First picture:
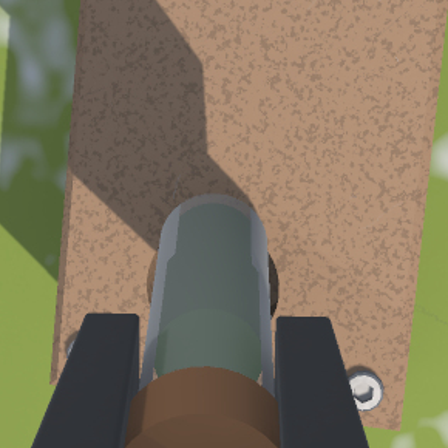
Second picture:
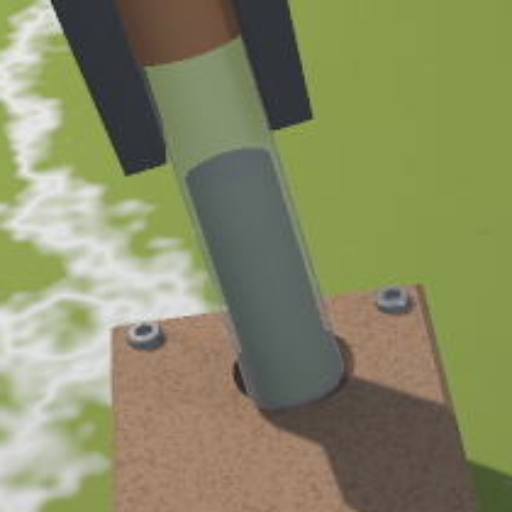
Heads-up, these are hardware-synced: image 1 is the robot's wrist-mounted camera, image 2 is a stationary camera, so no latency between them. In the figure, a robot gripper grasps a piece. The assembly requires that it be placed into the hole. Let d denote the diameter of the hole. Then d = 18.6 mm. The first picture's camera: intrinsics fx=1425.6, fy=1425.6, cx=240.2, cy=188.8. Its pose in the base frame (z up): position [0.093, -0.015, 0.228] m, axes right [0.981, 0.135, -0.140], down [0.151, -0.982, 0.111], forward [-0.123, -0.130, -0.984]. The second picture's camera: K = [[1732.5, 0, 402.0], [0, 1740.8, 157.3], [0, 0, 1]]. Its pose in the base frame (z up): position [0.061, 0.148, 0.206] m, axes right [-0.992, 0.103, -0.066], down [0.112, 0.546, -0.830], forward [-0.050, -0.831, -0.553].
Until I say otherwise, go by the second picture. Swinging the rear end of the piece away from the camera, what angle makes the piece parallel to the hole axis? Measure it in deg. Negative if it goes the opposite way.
-12
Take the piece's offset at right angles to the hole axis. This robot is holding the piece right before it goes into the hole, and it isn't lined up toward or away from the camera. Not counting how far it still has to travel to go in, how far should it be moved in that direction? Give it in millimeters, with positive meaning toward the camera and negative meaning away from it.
-6.7 mm
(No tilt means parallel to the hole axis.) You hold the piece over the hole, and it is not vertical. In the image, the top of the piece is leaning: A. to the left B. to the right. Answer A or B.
A
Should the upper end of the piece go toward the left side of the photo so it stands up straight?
No
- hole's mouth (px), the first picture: (212, 287)
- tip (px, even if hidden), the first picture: (213, 241)
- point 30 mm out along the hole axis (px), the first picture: (171, 333)
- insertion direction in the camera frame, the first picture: [0.14, -0.11, 0.98]
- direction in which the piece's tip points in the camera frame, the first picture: [0.00, -0.34, 0.94]
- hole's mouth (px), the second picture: (294, 366)
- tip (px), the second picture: (298, 385)
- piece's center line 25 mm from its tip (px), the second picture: (249, 235)
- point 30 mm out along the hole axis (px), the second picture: (272, 203)
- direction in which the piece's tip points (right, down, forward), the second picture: [0.25, 0.89, 0.37]
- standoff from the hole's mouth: 0.19 cm
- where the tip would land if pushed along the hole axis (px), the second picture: (299, 395)
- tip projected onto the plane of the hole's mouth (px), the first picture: (215, 239)
